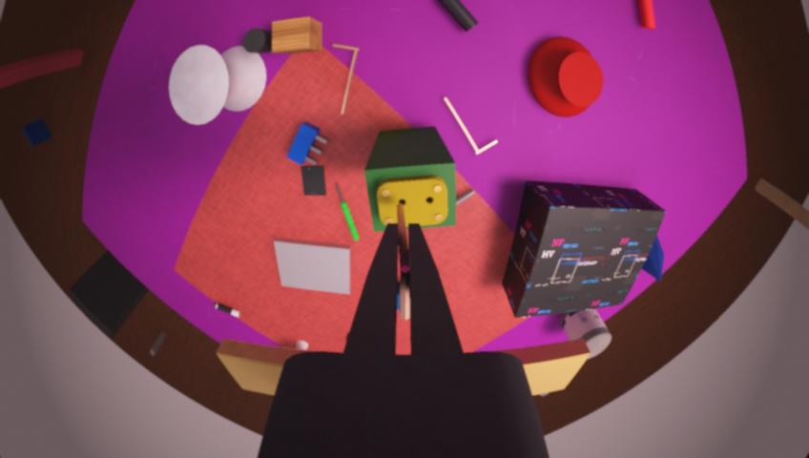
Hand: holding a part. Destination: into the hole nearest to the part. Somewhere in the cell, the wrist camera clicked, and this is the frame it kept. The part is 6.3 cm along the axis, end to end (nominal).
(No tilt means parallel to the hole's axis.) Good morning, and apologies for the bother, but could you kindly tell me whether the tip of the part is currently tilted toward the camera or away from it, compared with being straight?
Away
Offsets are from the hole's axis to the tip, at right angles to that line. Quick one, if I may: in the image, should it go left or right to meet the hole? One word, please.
right
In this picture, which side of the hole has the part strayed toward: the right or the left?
It has strayed toward the left.
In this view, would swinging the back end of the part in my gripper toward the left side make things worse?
No
